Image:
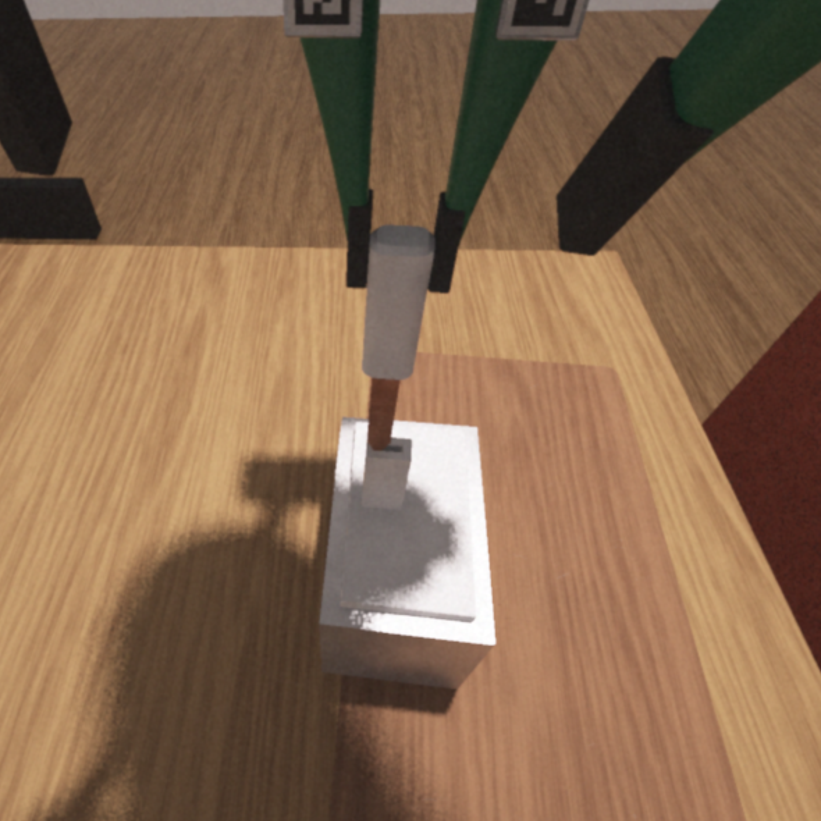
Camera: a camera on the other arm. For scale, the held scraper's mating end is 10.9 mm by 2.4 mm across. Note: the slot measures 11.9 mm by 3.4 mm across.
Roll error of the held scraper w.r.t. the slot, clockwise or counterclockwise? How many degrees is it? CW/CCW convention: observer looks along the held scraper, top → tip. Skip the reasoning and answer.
0°

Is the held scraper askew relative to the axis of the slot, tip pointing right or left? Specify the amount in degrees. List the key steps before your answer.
Tip at (377, 449)
50 mm back along its center line: (386, 376)
If it were straight, that would be at (386, 376)
The difference has a component of 0.0 px left
At about 2.6 px/mm, that's 0.0 / 2.6 = 0.0 mm
Its top leans asin(0.0 / 50) = 0° that way
Answer: 0°

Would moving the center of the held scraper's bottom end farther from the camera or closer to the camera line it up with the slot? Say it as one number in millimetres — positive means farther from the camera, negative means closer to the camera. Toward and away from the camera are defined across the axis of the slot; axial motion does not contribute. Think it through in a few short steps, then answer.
Tip at (377, 449), slot at (389, 447)
Gap along the axis ≈ 0.2 mm
Pushed straight in, it lands at (377, 449)
Its miss has a component of 3.8 px closer to the camera
Scale that way ≈ 1.78 px/mm
Offset = 3.8 / 1.78 = 2.1 mm
Answer: 2.1

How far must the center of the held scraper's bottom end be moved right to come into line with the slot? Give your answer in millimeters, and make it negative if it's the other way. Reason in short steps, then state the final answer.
Tip at (377, 449), slot at (389, 447)
Gap along the axis ≈ 0.2 mm
Pushed straight in, it lands at (377, 449)
Its miss has a component of 11.2 px left
Scale that way ≈ 2.19 px/mm
Offset = 11.2 / 2.19 = 5.1 mm
Answer: 5.1

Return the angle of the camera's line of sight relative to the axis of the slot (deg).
35°

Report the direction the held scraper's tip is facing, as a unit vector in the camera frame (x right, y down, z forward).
[0.03, 0.62, 0.78]
